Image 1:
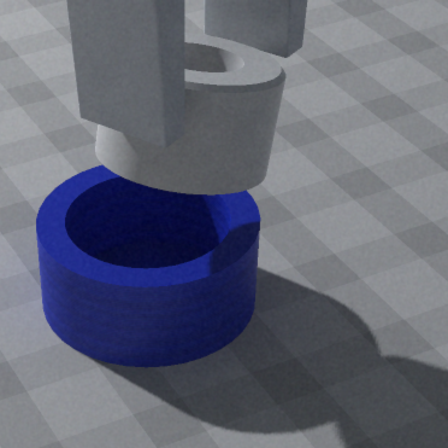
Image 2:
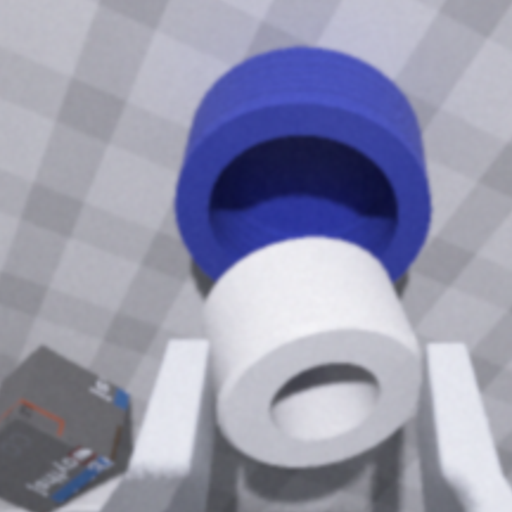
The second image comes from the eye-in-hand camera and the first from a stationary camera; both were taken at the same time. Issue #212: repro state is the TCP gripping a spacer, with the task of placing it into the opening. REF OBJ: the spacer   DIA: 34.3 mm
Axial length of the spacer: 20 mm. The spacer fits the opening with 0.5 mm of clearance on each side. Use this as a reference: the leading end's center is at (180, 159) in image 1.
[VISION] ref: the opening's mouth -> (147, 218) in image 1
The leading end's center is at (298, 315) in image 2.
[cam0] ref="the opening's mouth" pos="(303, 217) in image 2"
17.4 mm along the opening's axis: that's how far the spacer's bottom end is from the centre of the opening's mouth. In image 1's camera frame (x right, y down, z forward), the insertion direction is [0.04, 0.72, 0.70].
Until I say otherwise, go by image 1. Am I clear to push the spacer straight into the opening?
No. Tilt the spacer's back end 8.1° to the left and 10.9° nearer to the camera, pivoting on its leading end. Move the spacer 6.8 mm to the left and 5.4 mm further from the camera. Then push it straight in.
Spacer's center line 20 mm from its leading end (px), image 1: (196, 58)
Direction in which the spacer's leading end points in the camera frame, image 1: [-0.11, 0.83, 0.55]
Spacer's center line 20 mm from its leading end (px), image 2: (325, 400)
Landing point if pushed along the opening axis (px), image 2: (301, 253)
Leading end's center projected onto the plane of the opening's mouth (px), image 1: (179, 232)
